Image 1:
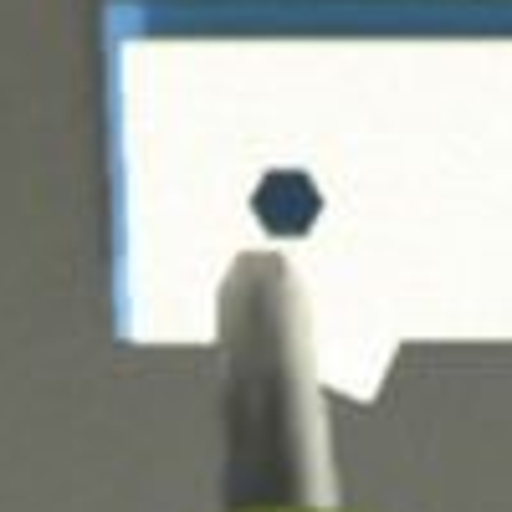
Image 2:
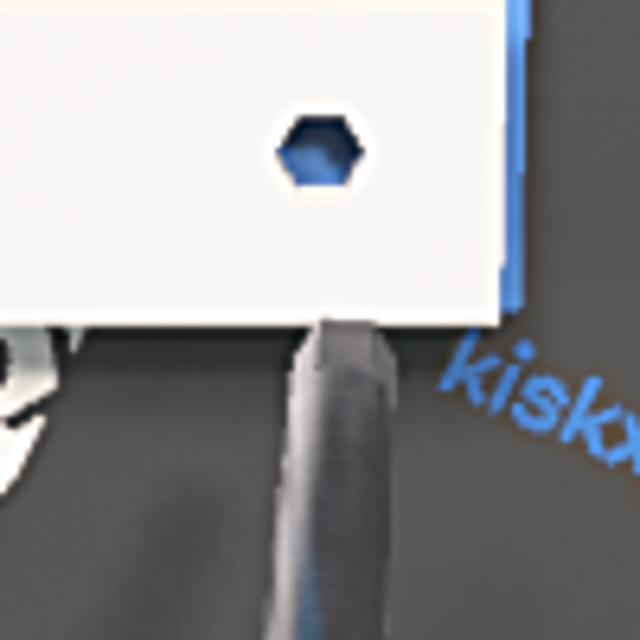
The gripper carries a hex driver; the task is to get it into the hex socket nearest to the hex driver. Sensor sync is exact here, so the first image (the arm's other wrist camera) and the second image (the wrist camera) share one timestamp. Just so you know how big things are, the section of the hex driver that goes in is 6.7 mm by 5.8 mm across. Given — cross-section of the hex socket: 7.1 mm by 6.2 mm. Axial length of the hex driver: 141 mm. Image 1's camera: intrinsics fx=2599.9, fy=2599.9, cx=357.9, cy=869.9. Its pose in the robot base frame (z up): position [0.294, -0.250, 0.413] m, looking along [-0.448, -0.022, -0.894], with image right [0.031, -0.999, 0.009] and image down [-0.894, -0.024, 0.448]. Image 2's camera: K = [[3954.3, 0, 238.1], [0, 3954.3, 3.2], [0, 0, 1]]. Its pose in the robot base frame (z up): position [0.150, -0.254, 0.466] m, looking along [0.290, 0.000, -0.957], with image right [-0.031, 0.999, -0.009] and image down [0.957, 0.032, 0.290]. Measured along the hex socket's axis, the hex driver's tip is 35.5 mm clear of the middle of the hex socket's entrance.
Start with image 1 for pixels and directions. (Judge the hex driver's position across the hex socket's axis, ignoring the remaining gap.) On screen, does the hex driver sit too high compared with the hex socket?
Yes
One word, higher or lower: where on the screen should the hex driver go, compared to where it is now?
lower
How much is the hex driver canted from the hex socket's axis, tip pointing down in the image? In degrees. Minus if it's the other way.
-1
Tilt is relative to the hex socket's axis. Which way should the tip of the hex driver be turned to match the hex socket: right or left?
Right
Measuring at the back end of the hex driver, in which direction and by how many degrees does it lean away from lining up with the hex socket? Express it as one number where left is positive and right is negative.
-3°
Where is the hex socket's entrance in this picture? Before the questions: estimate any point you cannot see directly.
(286, 203)
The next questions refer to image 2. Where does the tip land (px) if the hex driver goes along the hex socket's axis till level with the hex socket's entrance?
(337, 177)
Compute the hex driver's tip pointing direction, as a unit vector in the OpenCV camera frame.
[0.05, -0.27, 0.96]
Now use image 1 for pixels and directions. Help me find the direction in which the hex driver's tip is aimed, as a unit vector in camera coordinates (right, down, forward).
[-0.05, -0.46, 0.89]
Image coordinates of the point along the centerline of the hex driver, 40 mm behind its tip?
(275, 464)
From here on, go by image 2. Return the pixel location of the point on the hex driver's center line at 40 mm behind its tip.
(325, 617)
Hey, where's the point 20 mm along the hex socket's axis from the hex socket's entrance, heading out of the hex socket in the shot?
(323, 250)
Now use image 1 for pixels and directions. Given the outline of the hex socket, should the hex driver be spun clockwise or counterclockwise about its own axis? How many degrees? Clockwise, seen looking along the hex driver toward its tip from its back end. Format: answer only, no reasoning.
0°
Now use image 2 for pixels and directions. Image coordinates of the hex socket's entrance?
(320, 155)
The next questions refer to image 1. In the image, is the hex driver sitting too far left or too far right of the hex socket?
Left
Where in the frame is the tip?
(261, 286)
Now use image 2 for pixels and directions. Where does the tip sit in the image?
(345, 358)
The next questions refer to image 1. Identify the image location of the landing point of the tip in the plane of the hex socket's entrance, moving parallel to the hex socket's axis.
(271, 183)
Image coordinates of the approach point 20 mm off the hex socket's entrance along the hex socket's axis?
(282, 259)
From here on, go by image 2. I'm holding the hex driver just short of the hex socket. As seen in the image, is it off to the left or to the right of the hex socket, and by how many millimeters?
To the right, 1.2 mm
